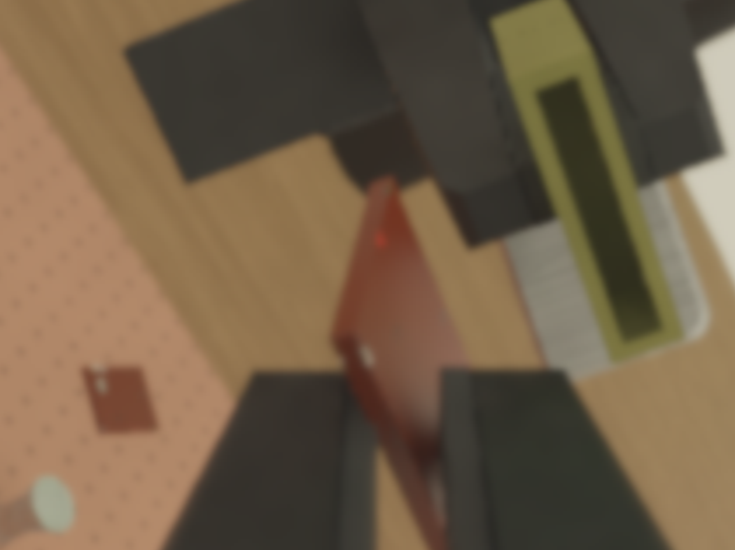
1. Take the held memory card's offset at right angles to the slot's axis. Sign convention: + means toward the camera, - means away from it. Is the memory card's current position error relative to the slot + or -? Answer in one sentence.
The error is -.
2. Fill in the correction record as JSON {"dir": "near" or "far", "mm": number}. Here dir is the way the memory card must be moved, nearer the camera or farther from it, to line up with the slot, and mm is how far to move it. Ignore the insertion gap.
{"dir": "near", "mm": 3.7}
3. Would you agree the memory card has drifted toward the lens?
No
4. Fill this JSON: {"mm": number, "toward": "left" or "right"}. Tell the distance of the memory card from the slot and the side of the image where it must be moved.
{"mm": 16.7, "toward": "right"}
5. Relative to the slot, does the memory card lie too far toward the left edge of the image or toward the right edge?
It lies too far toward the left edge.
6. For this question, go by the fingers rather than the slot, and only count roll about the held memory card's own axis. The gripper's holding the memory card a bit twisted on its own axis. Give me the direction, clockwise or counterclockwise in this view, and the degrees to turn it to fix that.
Clockwise, 22°
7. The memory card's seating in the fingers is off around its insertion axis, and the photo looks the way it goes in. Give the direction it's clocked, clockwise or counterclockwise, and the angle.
counterclockwise, 22°
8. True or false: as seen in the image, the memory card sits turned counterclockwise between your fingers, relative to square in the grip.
True
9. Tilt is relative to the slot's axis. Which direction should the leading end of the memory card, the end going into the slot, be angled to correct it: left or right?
left
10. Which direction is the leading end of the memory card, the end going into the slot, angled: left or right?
right
